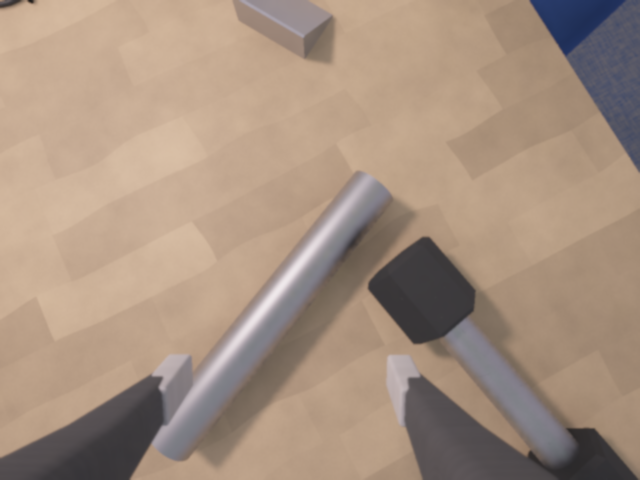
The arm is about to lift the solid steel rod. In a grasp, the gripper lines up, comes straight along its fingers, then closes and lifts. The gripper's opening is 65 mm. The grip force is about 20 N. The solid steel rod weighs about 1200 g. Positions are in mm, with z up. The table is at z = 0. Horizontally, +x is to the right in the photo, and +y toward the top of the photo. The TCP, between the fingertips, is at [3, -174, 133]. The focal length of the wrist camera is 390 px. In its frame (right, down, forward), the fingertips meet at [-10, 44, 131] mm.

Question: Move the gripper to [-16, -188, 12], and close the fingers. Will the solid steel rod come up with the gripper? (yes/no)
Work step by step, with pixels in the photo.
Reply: Open fingertips: [223, 351] and [325, 351]
Their height above the table: 12 mm
Way in: a finger hits the solid steel rod at [213, 375].
Answer: no
